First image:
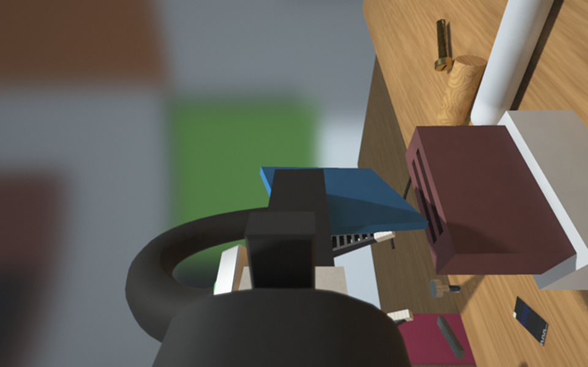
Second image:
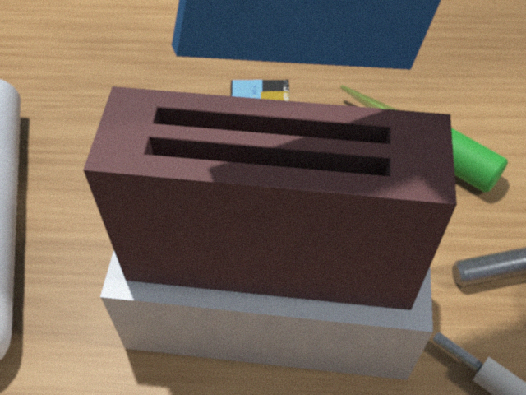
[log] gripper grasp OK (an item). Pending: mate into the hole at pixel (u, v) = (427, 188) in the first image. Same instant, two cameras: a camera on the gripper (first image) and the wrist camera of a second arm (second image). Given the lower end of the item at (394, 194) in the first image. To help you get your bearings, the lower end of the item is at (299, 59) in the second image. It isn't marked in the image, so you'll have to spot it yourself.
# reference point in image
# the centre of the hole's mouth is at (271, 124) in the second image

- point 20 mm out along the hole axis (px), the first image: (393, 188)
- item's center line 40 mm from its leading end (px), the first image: (330, 196)
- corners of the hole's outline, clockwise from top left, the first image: (418, 147), (443, 231), (439, 236), (415, 153)
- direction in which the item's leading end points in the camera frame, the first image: [0.94, -0.01, 0.34]
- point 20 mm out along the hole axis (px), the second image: (271, 64)
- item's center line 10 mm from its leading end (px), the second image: (312, 17)
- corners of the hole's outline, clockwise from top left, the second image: (157, 107), (389, 126), (389, 143), (152, 123)
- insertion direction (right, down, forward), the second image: [0.00, 0.57, 0.82]
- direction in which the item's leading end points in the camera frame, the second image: [-0.24, 0.75, 0.62]
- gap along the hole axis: 20 mm
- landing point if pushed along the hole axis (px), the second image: (295, 120)
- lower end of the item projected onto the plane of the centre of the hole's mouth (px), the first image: (431, 194)
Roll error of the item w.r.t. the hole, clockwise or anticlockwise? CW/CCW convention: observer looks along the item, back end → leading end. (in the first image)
anticlockwise
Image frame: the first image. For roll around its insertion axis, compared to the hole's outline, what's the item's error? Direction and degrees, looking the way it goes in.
Counterclockwise 24°
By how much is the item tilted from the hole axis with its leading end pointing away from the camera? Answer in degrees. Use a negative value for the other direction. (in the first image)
21
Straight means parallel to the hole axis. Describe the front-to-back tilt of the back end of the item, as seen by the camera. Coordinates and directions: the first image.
Leaning toward the camera
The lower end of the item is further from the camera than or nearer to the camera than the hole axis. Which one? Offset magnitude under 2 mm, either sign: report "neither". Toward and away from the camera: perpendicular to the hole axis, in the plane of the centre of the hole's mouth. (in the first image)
nearer
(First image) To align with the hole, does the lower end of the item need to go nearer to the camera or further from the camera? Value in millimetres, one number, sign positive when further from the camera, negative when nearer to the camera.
5
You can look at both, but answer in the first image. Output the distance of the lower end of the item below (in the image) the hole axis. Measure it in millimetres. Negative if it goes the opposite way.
4
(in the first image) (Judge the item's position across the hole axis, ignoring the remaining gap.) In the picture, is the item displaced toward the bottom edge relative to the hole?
Yes
